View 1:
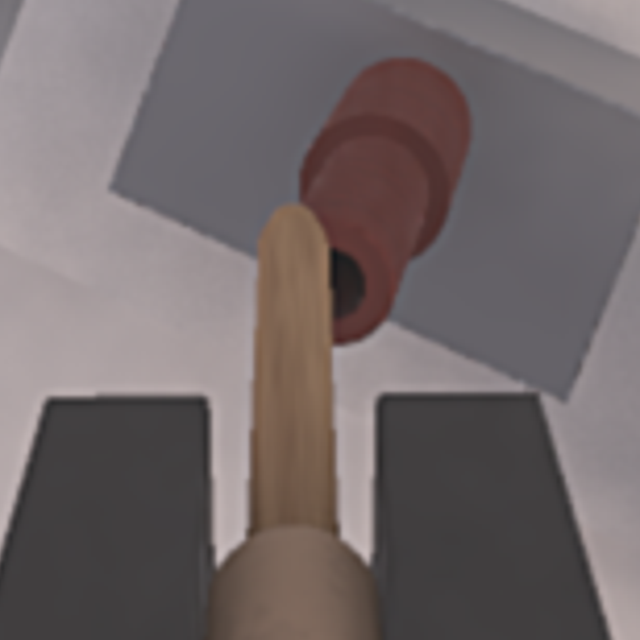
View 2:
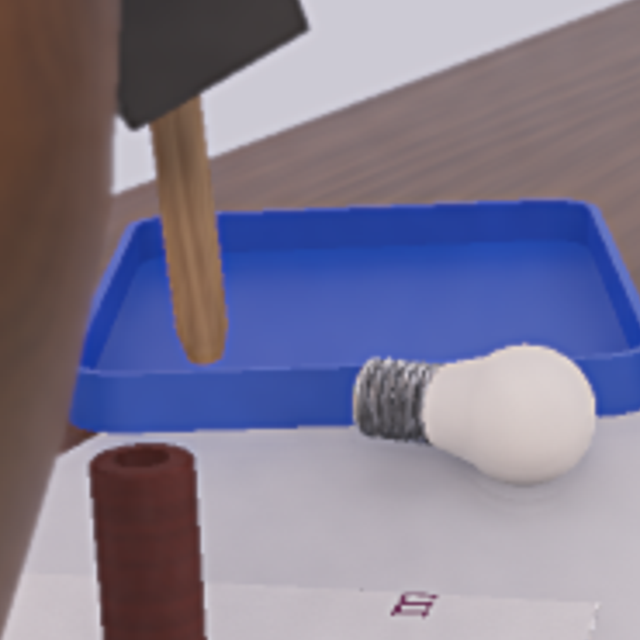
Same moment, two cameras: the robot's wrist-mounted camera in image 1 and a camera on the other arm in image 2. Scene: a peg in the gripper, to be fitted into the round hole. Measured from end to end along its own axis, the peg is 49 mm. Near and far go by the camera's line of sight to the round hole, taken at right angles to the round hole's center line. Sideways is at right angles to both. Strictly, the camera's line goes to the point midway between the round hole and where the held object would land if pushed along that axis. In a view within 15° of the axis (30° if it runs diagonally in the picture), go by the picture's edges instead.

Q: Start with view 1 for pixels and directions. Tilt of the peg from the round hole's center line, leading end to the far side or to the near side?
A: Near side
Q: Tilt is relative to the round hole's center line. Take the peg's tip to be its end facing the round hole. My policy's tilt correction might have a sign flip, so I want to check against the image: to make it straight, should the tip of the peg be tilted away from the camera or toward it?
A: The tip should be tilted away from the camera.
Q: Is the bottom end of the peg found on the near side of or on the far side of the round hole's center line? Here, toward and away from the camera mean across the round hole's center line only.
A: Near side
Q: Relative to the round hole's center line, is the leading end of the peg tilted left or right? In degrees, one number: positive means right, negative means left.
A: -14
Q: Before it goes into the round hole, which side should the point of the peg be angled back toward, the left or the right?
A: It should be angled back toward the right.
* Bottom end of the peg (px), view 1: (292, 226)
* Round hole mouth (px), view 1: (330, 283)
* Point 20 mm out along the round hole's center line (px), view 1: (277, 398)
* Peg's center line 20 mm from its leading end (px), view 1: (292, 382)
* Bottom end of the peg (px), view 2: (205, 355)
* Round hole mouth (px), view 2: (141, 458)
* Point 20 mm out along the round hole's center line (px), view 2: (126, 253)
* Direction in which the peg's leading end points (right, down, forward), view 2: [0.10, 0.81, 0.58]
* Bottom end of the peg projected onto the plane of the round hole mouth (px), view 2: (210, 442)
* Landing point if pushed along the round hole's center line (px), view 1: (315, 187)
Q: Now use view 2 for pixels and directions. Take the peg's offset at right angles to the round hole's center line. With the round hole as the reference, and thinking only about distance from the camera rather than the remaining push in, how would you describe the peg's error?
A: Further from the camera than the target
